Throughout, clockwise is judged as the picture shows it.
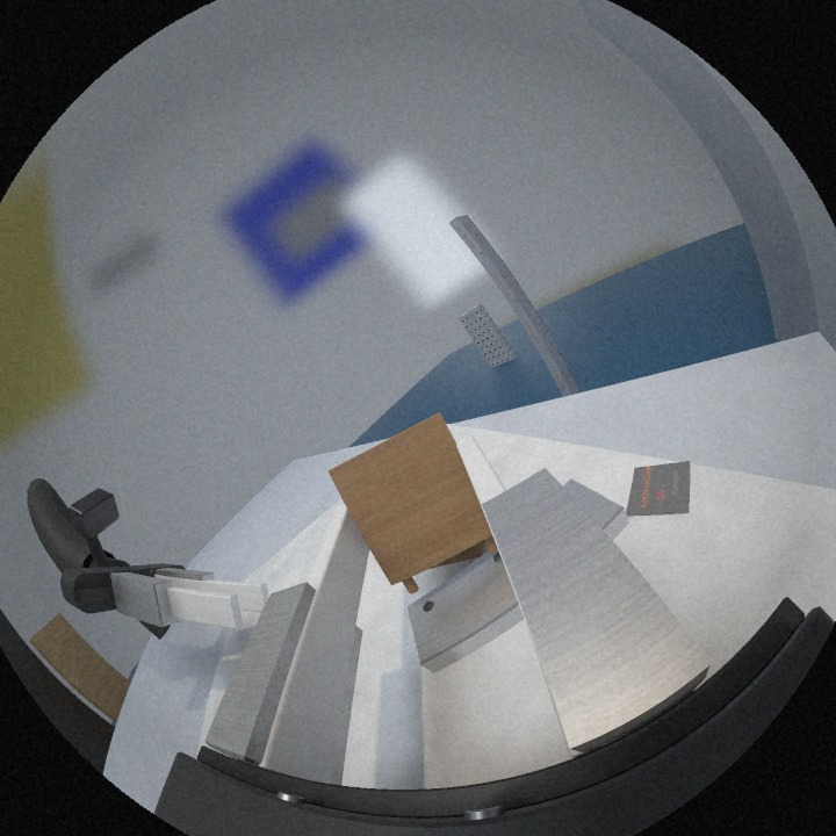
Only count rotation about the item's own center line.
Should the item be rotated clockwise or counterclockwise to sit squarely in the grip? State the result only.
Clockwise
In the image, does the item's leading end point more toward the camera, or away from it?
Away
